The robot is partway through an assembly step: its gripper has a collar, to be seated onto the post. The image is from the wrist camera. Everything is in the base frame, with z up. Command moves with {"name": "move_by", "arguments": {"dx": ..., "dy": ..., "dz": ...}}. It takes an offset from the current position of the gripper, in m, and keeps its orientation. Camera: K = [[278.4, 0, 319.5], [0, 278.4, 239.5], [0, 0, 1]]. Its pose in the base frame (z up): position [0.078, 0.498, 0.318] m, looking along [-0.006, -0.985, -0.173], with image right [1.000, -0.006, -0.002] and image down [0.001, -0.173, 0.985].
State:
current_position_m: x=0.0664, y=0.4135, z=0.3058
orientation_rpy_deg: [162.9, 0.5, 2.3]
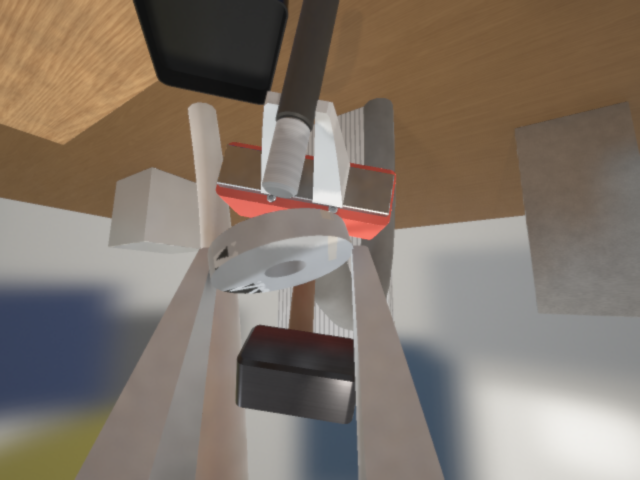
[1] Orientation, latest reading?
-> [162.9, 0.5, 2.3]
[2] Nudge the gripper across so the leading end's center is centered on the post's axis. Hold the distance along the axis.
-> {"name": "move_by", "arguments": {"dx": -0.0031, "dy": 0.0035, "dz": -0.0006}}
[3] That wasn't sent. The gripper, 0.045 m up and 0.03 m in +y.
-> {"name": "move_by", "arguments": {"dx": 0.0000, "dy": 0.0300, "dz": 0.0450}}
